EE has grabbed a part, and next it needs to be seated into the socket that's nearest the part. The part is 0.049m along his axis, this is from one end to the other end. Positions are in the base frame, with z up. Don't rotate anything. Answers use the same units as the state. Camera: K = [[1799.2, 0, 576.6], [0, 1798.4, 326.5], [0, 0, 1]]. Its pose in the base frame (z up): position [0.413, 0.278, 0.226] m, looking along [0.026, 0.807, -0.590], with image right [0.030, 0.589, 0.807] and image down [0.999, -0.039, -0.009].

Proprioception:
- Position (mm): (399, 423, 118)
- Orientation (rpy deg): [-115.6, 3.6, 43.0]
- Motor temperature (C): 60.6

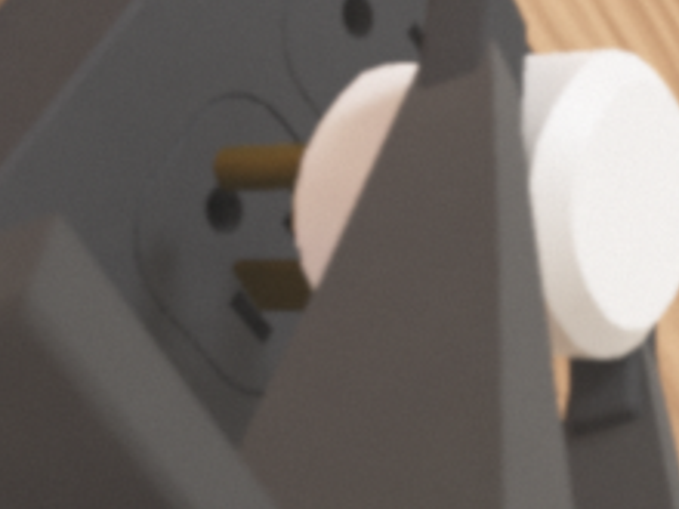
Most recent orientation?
[-115.6, 3.6, 43.0]
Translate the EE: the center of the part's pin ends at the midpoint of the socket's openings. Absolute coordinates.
(403, 431, 109)
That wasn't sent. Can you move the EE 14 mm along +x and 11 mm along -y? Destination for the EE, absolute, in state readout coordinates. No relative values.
(413, 412, 118)
